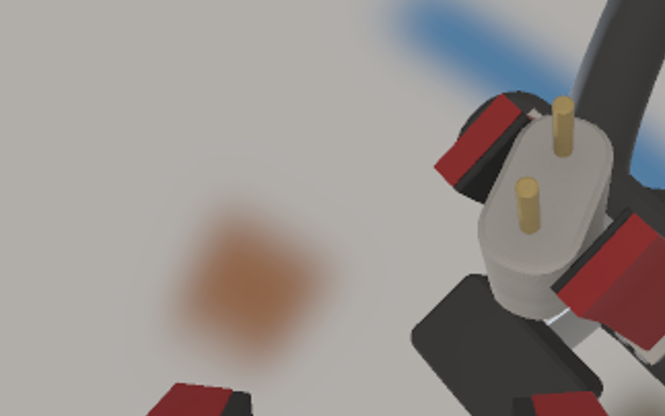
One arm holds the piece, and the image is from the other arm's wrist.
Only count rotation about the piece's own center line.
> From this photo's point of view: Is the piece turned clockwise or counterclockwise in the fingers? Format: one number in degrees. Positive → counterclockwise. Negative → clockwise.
26
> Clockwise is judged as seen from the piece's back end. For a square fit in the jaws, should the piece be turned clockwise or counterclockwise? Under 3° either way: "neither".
counterclockwise
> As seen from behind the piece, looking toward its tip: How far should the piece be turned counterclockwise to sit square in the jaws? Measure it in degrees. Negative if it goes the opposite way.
26
